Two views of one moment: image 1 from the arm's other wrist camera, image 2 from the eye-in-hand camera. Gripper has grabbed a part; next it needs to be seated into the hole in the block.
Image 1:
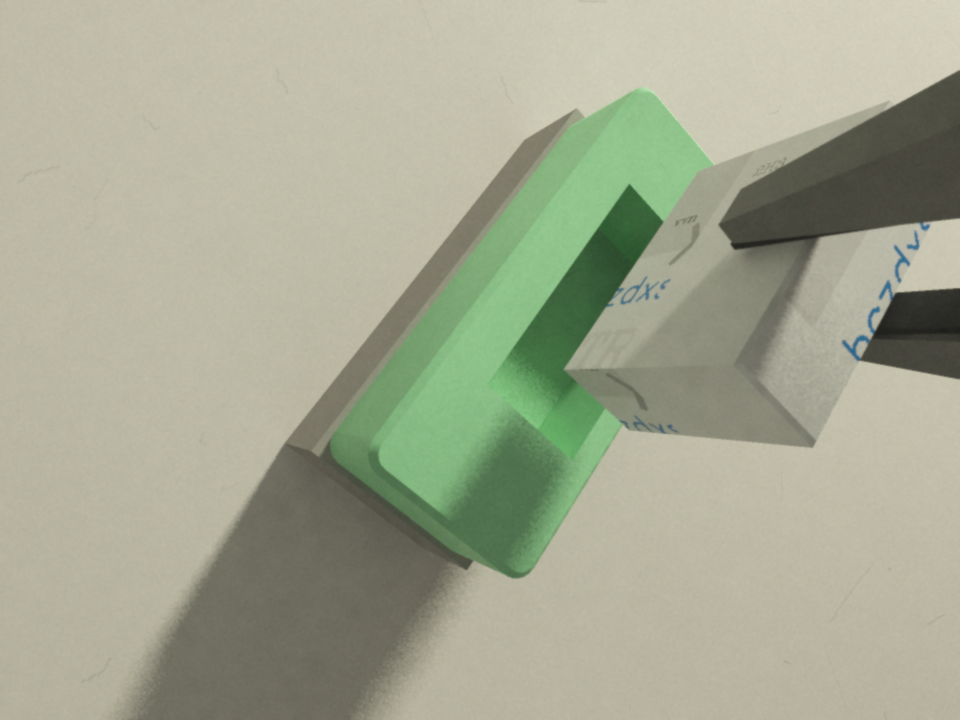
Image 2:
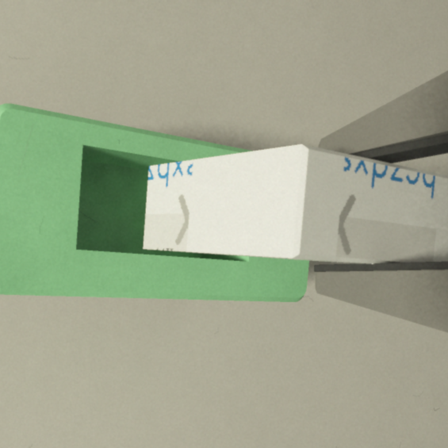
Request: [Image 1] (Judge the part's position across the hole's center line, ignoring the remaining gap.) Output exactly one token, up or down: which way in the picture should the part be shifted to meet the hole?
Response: down
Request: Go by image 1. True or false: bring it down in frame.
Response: True
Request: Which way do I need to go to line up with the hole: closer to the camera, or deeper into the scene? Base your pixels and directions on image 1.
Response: Deeper into the scene.
